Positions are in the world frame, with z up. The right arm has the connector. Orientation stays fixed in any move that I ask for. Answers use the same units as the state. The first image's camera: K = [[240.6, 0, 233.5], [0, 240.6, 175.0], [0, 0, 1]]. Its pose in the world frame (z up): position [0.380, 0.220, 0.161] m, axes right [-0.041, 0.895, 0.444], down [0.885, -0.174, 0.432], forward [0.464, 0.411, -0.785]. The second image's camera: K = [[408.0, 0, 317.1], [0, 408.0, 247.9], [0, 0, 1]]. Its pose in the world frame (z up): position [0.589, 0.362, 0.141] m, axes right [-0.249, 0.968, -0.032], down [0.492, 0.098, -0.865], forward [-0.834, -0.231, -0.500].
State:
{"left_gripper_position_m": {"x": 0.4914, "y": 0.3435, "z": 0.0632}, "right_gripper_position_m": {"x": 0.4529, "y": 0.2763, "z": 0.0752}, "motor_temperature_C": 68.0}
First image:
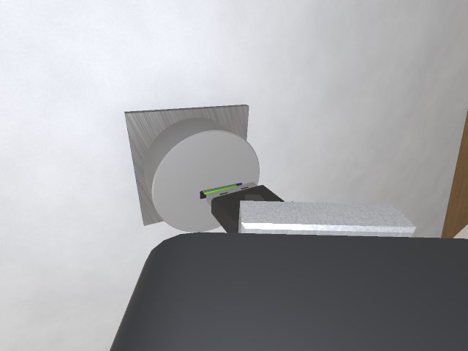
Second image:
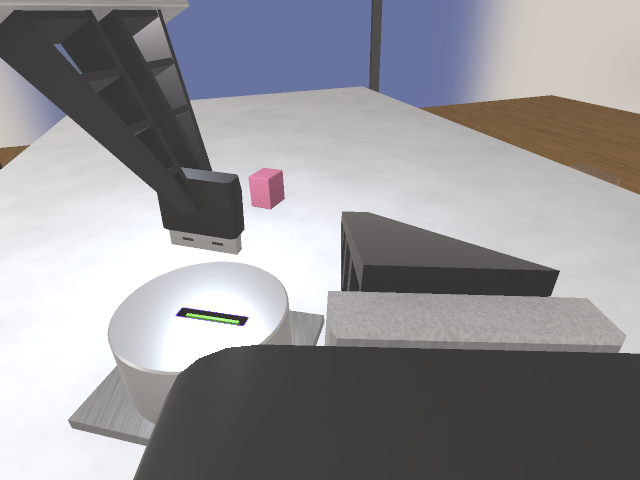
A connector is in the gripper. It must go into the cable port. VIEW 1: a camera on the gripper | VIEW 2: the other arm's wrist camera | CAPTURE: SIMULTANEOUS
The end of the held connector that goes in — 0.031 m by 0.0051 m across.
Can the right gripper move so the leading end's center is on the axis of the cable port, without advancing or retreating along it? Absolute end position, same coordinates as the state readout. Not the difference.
{"x": 0.4681, "y": 0.2821, "z": 0.0752}

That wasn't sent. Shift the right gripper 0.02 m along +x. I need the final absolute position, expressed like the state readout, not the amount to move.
{"x": 0.4729, "y": 0.2763, "z": 0.0752}

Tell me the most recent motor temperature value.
68.0 C
